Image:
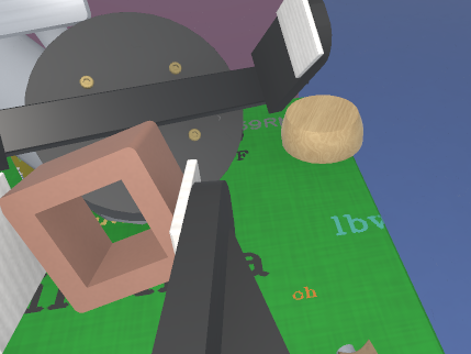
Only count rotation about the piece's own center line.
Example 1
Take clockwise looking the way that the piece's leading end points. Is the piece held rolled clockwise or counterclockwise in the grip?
Counterclockwise

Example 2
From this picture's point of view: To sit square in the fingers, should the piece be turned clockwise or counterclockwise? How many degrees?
Clockwise, 19 degrees
